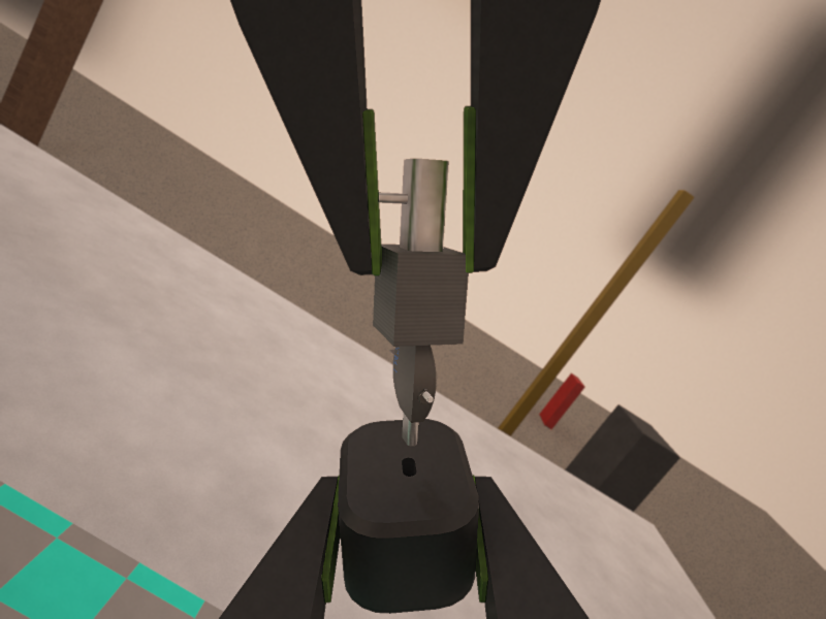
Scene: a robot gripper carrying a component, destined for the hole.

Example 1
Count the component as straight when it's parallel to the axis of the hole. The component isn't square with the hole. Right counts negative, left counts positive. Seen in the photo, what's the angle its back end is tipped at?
-4°

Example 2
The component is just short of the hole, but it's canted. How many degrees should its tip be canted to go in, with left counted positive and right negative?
-4°

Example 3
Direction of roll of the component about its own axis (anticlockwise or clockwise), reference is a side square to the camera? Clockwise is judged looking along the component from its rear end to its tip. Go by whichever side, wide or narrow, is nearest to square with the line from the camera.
Anticlockwise

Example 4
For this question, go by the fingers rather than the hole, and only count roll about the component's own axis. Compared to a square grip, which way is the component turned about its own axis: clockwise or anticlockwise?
Anticlockwise

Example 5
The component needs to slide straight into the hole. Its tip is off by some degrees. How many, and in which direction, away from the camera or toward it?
11 degrees, toward the camera.

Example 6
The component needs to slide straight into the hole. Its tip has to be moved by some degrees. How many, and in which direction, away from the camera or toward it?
11 degrees, away from the camera.

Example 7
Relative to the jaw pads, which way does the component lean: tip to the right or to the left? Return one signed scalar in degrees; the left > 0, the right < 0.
5

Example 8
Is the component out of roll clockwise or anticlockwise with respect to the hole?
Anticlockwise

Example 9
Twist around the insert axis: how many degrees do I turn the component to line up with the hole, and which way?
12°, clockwise

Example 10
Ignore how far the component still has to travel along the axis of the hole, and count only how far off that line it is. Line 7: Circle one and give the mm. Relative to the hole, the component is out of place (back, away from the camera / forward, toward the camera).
Forward, toward the camera, 2 mm

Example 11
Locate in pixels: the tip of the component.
[409, 440]

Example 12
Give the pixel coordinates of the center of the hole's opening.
[408, 466]

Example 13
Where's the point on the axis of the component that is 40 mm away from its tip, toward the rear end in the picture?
[422, 217]

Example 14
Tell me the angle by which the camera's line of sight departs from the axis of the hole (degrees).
51°

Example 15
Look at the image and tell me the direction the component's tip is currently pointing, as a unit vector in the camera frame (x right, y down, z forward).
[-0.06, 0.98, 0.21]

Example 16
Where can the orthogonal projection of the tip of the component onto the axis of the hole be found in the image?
[408, 434]

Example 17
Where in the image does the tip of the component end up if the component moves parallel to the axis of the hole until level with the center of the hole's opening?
[409, 472]
